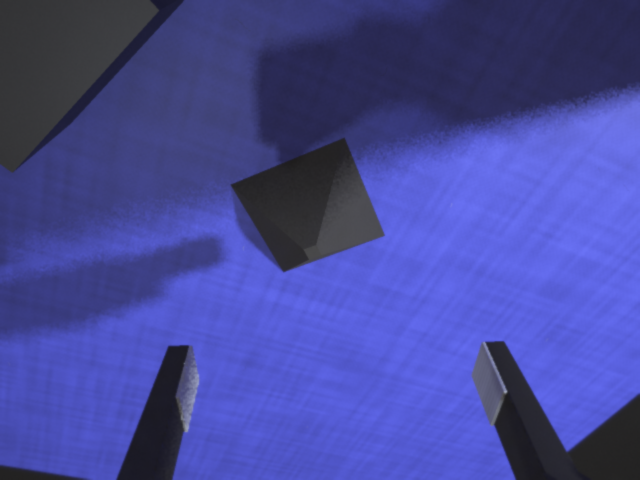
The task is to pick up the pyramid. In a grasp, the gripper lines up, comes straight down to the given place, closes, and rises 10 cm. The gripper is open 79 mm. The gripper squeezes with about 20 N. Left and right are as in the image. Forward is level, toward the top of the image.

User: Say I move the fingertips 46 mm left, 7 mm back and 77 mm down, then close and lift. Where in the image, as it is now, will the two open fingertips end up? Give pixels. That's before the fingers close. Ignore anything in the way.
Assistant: [122, 234] and [309, 233]

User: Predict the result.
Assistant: A finger hits the pyramid on the way in.

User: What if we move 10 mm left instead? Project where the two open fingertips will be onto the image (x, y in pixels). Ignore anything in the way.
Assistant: [159, 362] and [441, 358]
